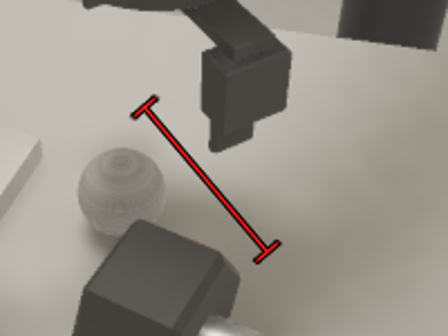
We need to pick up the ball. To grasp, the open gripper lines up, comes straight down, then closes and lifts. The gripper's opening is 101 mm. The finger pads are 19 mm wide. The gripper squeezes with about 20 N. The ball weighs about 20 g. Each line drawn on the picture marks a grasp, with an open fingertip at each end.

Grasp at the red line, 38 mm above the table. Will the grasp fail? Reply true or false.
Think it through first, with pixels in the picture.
Open fingertips: [144, 107] and [267, 251]
Way in: clear.
Between the pads: nothing. They close 9 mm to the side of it.
Answer: true
